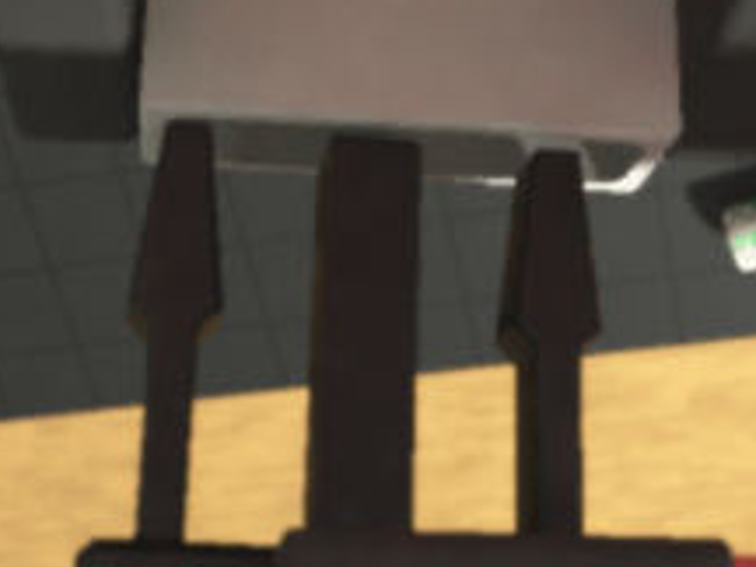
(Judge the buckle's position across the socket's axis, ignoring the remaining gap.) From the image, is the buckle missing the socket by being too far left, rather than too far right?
Yes
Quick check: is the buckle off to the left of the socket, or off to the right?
It's off to the left.
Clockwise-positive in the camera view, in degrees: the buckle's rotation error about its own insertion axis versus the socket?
2°
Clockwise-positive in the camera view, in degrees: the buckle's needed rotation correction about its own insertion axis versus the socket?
-2°
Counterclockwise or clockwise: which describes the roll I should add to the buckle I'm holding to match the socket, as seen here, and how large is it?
Counterclockwise, 2°.
